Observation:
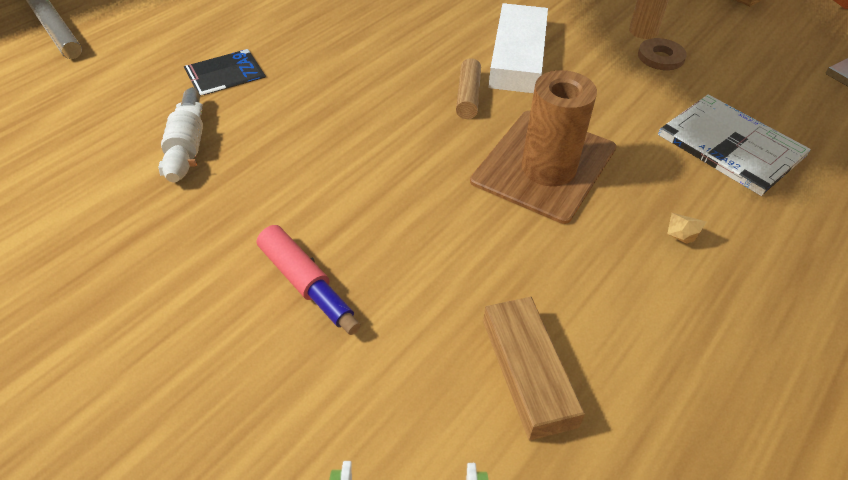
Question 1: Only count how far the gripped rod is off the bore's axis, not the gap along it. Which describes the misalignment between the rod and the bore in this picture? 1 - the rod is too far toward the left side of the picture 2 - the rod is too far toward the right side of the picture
2
